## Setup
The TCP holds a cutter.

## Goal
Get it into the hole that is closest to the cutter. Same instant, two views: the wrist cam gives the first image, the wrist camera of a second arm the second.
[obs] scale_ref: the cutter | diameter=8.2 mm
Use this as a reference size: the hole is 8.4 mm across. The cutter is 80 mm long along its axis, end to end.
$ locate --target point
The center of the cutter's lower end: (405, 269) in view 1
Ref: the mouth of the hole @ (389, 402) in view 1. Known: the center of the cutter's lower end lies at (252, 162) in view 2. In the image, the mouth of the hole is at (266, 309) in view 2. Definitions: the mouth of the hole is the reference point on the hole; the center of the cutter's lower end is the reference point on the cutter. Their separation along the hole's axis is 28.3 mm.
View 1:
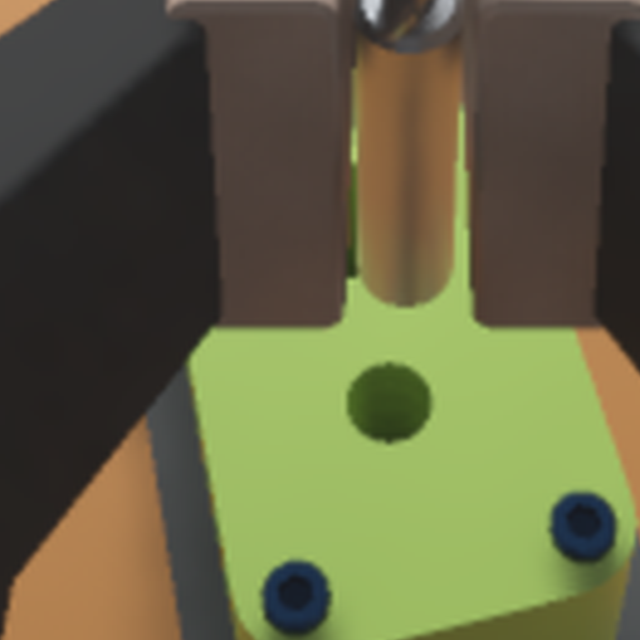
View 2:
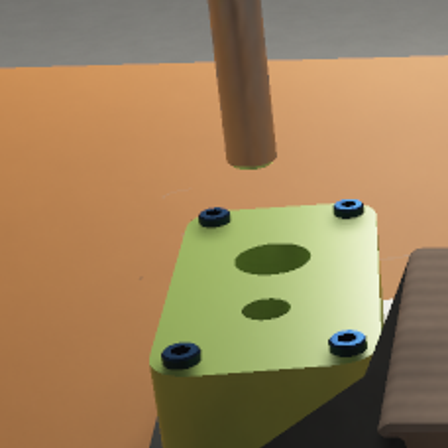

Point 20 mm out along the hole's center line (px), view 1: (388, 292)
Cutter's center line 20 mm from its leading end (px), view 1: (407, 132)
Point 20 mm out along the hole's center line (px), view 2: (254, 203)
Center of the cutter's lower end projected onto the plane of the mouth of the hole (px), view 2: (270, 316)
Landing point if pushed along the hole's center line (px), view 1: (404, 429)
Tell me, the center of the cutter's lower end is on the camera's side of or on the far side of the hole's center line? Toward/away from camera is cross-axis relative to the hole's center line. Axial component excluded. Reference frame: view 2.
Camera's side
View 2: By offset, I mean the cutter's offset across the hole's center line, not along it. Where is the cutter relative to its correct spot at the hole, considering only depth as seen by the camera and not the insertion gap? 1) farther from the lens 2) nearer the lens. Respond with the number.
2
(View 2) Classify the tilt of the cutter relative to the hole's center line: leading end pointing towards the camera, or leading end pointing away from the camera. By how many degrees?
0.2° away
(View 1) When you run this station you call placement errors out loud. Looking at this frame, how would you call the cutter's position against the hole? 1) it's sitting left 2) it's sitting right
2
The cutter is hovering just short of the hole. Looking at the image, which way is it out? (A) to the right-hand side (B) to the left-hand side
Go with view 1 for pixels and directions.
A
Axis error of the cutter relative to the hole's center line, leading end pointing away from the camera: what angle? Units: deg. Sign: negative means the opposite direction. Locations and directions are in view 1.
0.1
